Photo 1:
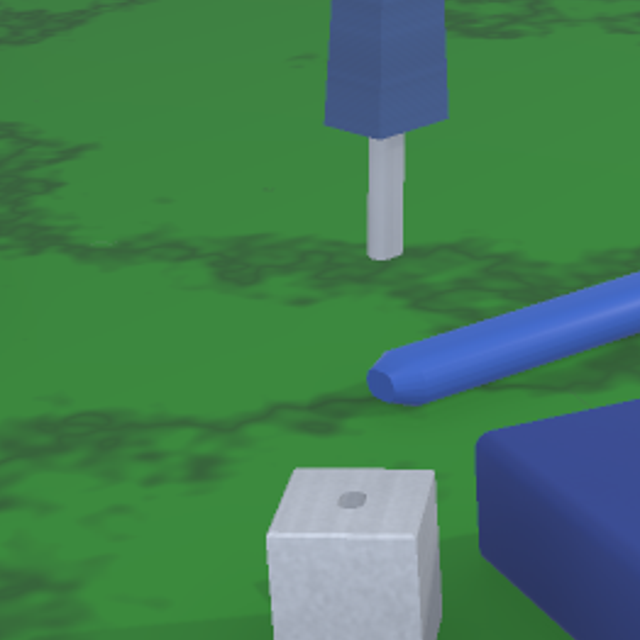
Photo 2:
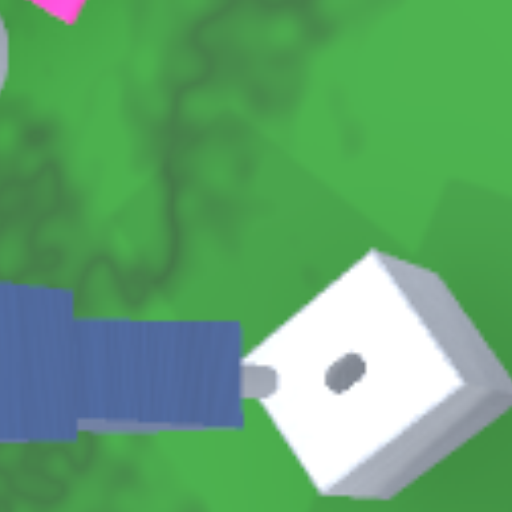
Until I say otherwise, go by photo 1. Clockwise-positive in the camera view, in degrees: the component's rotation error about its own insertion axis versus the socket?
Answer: 35.0°
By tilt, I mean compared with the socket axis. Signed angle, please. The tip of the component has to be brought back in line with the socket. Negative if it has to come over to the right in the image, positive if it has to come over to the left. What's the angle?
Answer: -3.7°
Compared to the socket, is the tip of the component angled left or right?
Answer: Left.
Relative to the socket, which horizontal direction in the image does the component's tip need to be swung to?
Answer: Right
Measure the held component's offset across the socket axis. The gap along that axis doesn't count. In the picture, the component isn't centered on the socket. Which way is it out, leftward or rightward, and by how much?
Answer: Rightward, 5.3 mm
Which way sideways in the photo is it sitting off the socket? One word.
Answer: right
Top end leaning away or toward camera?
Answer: toward
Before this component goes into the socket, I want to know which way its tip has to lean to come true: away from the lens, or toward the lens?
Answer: Toward the lens
